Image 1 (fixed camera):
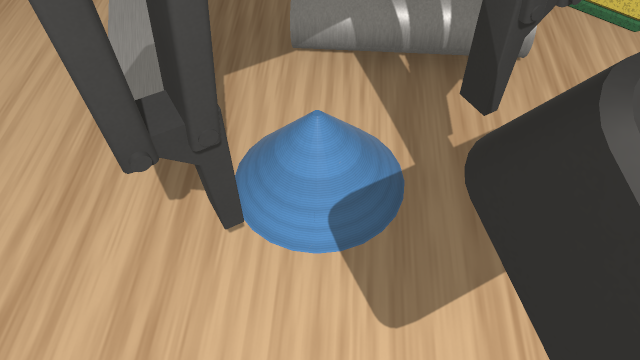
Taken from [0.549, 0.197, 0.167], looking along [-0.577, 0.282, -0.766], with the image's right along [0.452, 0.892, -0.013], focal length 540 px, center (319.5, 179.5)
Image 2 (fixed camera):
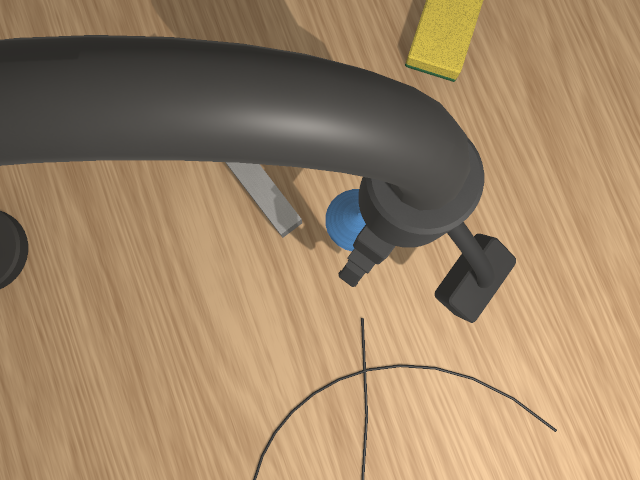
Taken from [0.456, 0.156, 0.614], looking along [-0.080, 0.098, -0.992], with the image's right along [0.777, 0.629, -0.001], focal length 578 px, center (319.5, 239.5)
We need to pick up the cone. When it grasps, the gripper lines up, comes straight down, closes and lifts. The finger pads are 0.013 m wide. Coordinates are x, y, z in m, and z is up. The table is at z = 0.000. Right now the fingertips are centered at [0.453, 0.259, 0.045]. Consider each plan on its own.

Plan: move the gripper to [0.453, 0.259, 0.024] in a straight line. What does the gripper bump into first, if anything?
Nothing

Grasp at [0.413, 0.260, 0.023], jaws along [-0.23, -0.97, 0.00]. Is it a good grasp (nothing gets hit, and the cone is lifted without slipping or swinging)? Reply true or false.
false

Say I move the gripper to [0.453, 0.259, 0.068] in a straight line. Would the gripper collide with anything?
No
